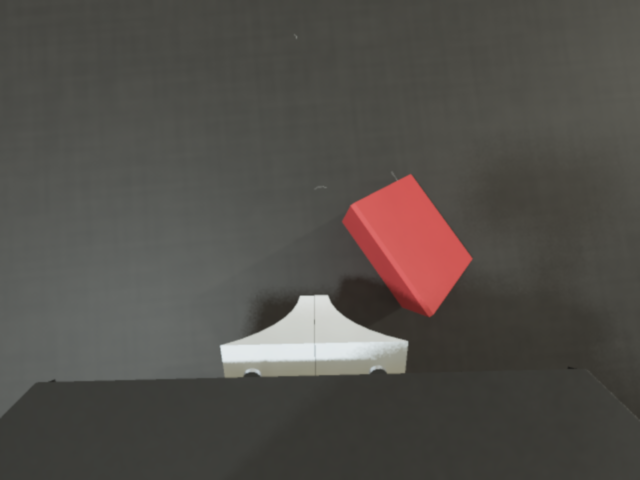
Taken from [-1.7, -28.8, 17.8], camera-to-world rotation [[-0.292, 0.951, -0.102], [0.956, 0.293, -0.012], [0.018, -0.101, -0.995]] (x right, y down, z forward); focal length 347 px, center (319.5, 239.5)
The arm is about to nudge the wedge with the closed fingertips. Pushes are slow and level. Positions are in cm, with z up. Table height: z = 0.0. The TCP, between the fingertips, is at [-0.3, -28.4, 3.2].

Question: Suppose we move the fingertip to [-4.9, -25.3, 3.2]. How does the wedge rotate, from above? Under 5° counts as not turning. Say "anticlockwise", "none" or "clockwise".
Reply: clockwise

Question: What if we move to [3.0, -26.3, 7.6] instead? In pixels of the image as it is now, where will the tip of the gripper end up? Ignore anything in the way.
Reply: [349, 465]

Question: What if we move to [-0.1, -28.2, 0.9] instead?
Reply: [315, 310]

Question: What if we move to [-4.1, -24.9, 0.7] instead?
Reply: [403, 250]

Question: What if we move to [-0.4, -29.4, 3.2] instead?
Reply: [292, 301]

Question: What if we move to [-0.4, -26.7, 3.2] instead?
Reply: [353, 319]

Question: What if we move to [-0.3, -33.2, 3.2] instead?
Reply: [204, 276]

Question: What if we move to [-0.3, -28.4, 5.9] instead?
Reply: [314, 319]
